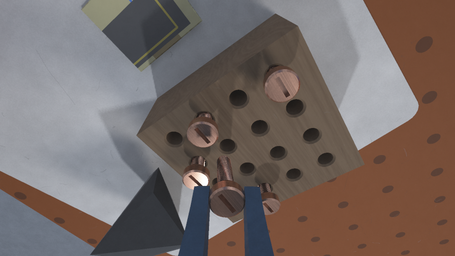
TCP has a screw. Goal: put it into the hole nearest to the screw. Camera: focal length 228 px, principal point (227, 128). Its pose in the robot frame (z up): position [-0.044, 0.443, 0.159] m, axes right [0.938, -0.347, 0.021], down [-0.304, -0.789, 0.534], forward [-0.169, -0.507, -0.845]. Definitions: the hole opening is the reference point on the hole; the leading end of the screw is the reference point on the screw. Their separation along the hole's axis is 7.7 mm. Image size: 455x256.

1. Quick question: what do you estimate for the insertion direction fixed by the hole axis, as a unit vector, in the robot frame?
[0.00, 0.00, -1.00]
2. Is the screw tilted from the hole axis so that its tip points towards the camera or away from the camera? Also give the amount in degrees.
Away, 13.0°
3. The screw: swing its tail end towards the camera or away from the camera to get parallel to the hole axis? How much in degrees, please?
Away, 13.0°
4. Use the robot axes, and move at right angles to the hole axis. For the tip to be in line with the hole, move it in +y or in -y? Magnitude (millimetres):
+y, 3.5 mm
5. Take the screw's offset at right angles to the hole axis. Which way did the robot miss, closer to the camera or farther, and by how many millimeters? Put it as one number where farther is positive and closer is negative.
+4.5 mm
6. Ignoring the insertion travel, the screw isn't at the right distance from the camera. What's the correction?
Bring it closer to the camera.
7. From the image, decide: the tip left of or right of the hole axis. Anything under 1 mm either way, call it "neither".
Left
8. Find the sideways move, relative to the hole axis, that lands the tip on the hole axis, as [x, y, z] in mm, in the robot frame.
[3.6, 3.5, 0.0]
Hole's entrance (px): (227, 146)
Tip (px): (223, 161)
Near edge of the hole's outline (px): (227, 140)
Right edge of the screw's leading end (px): (230, 161)
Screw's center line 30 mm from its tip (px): (226, 193)
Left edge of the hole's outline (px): (219, 146)
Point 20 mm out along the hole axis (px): (228, 170)
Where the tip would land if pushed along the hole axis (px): (223, 152)
